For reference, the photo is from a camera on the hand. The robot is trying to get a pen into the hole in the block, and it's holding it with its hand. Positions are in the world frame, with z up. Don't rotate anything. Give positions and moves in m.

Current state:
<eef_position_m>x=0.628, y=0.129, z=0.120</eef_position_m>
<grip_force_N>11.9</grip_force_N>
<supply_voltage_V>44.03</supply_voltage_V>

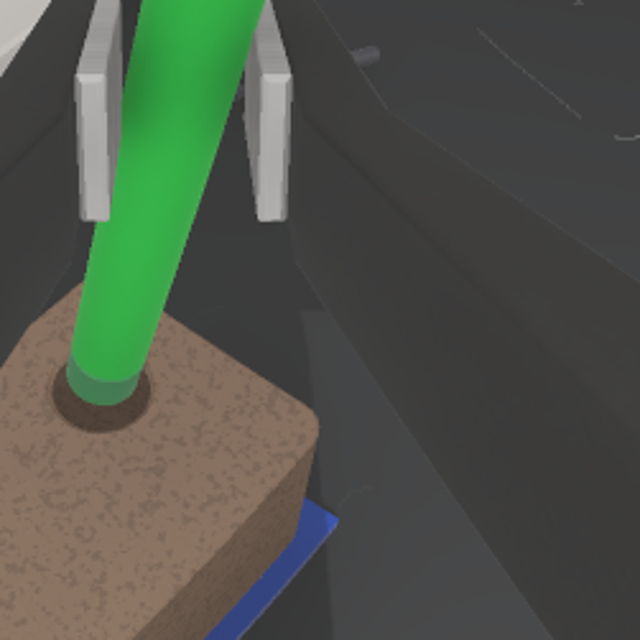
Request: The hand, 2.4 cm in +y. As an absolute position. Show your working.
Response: Now at x=0.628, y=0.129, z=0.120
Move by x=0.000, y=0.024, z=0.000
x: 0.628 + 0.000 = 0.628
y: 0.129 + 0.024 = 0.153
z: 0.120 + 0.000 = 0.120
Answer: x=0.628, y=0.153, z=0.120
